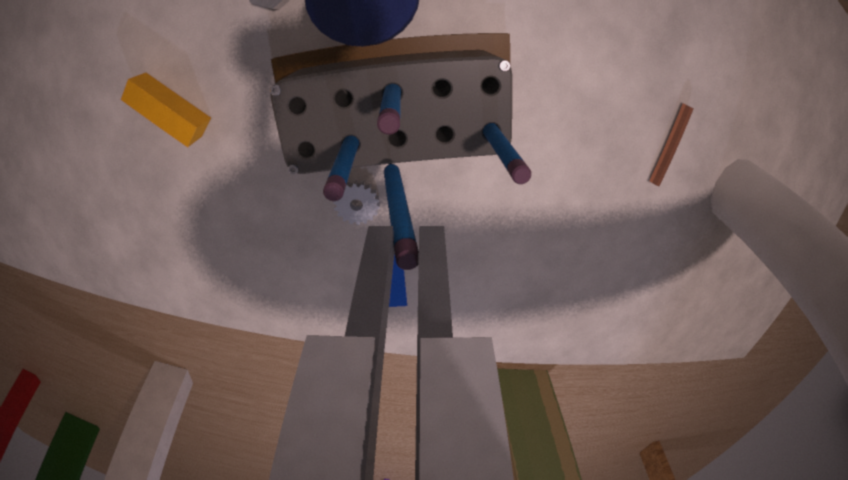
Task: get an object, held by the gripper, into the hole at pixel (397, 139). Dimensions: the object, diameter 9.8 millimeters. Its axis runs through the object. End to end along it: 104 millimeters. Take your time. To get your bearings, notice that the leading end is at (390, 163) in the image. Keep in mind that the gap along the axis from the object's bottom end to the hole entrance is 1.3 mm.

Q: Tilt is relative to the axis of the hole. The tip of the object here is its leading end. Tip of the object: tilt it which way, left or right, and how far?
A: 5° to the right
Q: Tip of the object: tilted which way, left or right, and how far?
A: 5° to the left
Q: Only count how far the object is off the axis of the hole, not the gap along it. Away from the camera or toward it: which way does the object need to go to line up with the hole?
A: toward
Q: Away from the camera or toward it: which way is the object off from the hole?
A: away
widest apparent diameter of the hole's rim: 18 px
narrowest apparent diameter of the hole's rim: 17 px
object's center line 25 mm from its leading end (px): (393, 179)
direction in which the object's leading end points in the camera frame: [-0.15, -0.55, 0.82]
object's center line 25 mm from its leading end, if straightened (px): (389, 179)
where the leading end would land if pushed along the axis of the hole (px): (390, 162)
